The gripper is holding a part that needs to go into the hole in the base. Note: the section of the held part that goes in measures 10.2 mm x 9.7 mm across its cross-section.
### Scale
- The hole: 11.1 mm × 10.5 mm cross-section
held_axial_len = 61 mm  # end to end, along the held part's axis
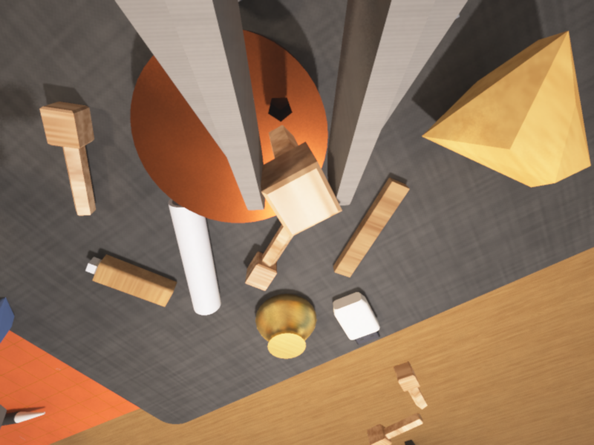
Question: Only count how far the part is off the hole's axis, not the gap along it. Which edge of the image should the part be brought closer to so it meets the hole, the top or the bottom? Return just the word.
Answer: top
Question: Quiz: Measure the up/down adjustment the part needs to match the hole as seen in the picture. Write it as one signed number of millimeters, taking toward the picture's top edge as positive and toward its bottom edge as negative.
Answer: +7 mm
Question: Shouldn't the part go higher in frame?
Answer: Yes
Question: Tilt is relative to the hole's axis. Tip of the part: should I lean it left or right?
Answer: Right.
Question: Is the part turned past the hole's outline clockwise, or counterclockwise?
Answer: counterclockwise
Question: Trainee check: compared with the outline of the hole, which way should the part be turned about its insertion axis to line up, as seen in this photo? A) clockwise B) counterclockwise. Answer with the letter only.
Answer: A
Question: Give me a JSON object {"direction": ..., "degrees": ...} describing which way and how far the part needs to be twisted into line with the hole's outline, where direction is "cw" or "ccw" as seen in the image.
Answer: {"direction": "cw", "degrees": 25}
